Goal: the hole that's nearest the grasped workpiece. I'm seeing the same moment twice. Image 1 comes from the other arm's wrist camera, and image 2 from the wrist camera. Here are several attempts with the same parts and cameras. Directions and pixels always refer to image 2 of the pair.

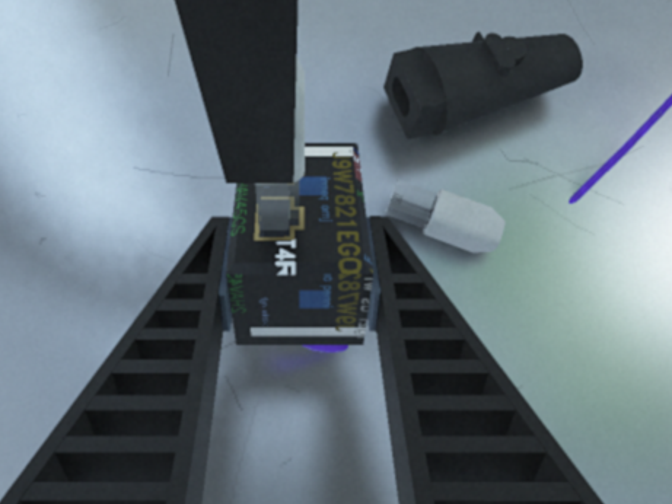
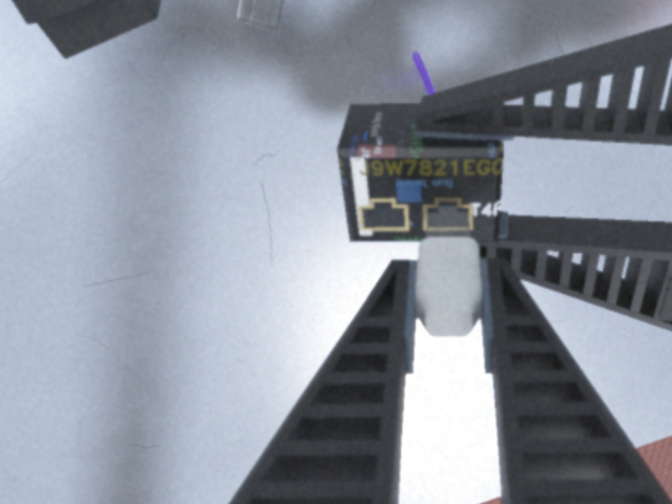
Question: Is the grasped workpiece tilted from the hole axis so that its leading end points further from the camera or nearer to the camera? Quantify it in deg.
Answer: 0 degrees
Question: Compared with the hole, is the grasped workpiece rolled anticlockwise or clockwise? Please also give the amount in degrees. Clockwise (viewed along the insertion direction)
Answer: 0 degrees

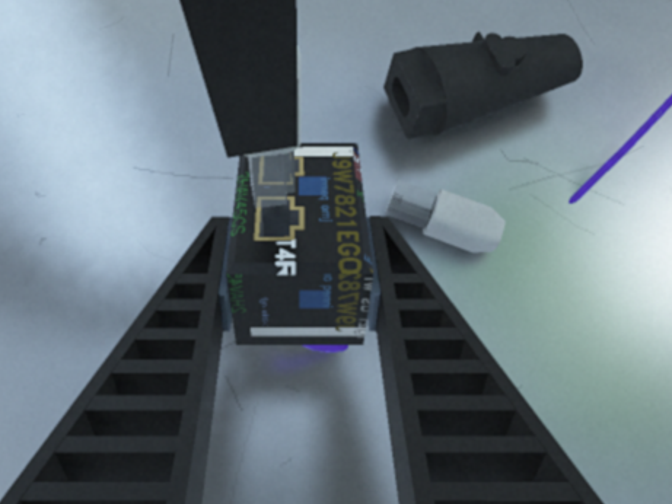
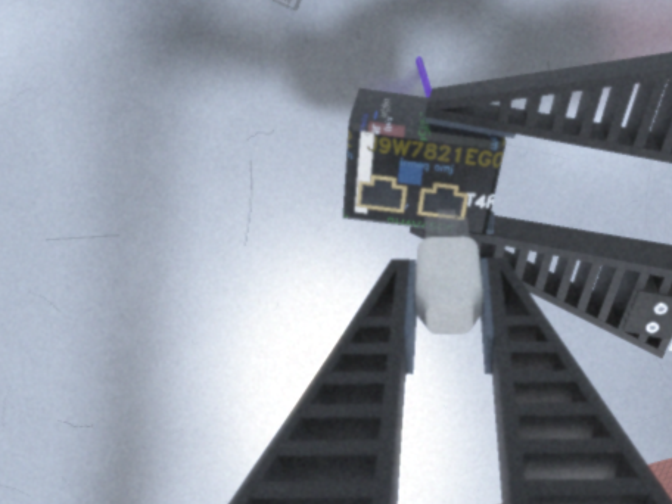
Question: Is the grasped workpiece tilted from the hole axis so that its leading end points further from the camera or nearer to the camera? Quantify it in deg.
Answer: 0 degrees
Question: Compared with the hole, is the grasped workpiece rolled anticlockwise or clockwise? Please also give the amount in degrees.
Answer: Anticlockwise, 9 degrees

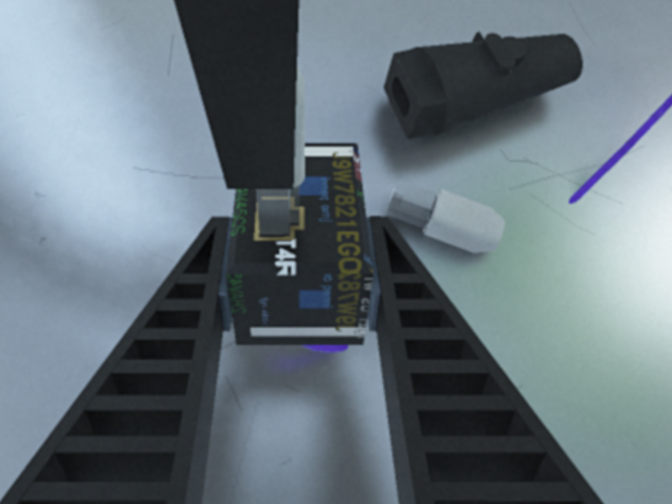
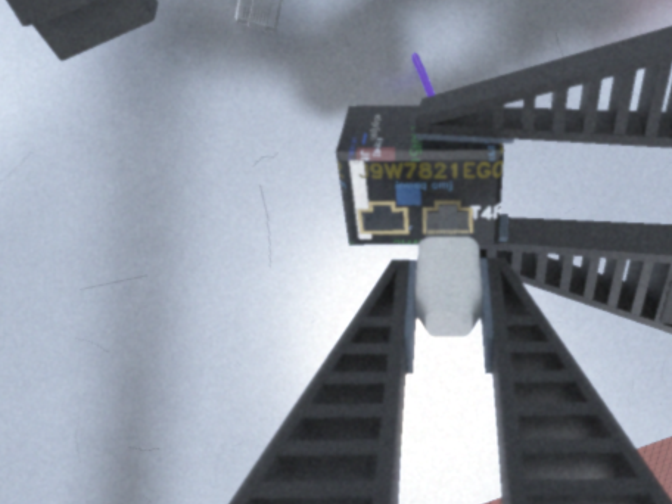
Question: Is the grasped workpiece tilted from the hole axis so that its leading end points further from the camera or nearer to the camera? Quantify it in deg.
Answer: 0 degrees
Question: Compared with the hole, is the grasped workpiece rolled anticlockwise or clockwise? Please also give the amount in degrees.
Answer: 0 degrees
